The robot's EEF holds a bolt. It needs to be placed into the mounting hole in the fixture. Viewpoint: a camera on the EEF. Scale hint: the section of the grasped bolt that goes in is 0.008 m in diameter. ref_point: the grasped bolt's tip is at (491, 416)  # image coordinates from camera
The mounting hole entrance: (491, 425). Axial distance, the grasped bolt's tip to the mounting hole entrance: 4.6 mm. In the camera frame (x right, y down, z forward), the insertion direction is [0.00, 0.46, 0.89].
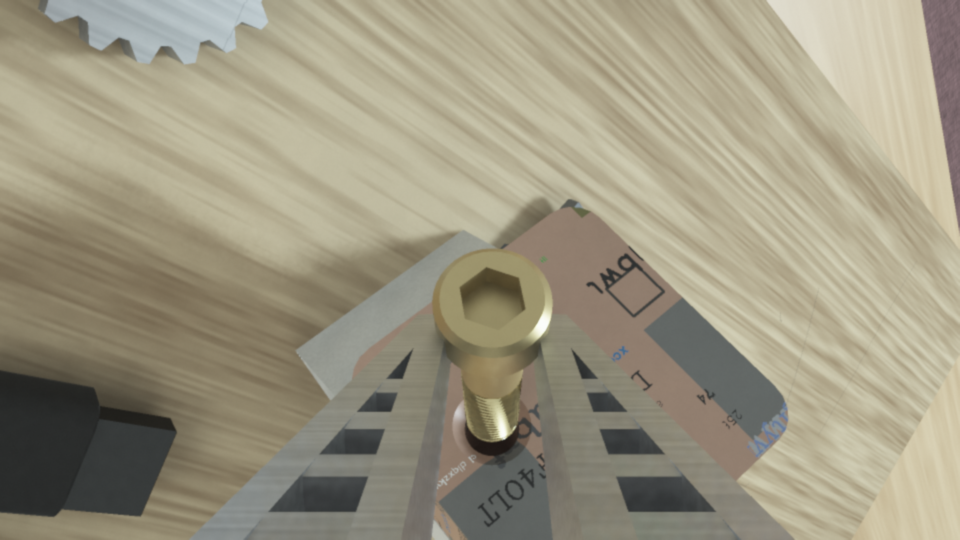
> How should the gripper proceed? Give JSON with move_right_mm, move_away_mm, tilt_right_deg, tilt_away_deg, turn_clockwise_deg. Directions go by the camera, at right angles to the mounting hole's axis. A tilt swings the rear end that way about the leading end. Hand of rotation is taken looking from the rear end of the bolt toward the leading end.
{"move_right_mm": 0.0, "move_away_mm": 0.0, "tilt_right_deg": 0, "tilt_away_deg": 0, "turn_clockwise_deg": 0}
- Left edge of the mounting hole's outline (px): (464, 425)
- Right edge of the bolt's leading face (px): (517, 416)
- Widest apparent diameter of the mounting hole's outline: 55 px
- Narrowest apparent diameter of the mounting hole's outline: 54 px
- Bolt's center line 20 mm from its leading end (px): (491, 371)
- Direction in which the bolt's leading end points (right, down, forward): [0.00, 0.46, 0.89]
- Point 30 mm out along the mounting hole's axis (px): (491, 356)
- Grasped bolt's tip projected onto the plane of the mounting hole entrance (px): (491, 425)
